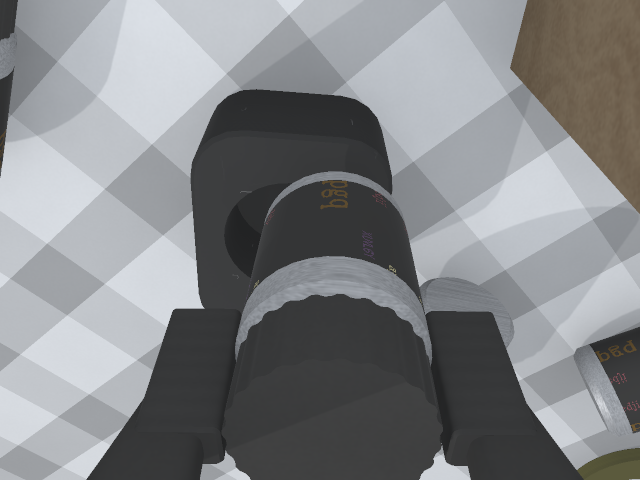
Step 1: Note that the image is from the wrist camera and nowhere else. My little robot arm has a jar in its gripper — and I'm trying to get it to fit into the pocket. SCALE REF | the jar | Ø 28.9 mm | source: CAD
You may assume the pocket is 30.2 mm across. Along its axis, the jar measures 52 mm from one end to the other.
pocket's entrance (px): (289, 240)
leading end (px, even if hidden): (334, 232)
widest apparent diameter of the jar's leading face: 120 px
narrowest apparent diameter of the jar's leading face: 104 px
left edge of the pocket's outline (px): (224, 238)
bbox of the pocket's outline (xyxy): [224, 183, 354, 289]
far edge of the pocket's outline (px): (289, 289)
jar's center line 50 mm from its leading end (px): (331, 429)
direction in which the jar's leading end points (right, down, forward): [0.03, -0.52, 0.85]
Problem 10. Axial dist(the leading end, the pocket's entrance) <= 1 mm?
no
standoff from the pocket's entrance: 10.4 mm
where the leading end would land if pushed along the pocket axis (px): (333, 205)
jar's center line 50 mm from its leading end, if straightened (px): (342, 448)
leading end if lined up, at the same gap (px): (287, 267)
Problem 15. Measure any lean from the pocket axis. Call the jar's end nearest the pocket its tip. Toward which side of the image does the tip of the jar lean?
Right
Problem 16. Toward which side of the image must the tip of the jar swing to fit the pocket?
Left
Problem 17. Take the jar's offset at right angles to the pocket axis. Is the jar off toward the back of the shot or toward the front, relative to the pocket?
Toward the front
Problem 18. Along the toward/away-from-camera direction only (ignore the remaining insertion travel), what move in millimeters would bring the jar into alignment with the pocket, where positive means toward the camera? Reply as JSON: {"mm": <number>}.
{"mm": -9.7}
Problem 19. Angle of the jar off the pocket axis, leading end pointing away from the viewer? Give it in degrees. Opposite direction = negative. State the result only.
4
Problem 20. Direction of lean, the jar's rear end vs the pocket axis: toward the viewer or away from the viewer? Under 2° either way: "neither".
toward
